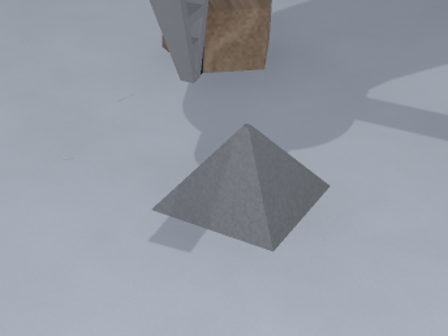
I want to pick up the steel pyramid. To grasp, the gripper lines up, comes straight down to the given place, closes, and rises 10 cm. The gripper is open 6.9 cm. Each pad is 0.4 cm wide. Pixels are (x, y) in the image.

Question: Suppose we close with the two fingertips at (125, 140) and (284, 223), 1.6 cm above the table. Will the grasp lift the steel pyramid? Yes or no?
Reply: No
